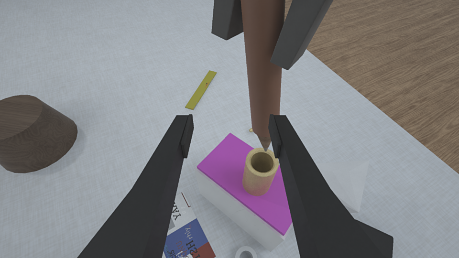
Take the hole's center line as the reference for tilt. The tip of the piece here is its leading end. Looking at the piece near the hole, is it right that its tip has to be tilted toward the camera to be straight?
No

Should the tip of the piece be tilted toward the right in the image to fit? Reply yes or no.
no

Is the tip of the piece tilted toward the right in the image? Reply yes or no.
yes
